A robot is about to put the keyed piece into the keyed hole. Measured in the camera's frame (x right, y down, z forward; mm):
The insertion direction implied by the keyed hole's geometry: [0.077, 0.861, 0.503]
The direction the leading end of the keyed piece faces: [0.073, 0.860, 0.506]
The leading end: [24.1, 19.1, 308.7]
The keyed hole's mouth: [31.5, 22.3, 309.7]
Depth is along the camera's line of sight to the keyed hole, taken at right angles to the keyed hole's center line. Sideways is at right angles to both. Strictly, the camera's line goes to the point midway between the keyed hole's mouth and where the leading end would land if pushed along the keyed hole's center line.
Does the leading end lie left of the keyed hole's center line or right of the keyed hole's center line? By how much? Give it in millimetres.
7.2 mm left
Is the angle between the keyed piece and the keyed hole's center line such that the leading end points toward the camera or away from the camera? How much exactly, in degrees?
0 degrees
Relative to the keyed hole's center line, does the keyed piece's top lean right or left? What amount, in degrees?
0 degrees
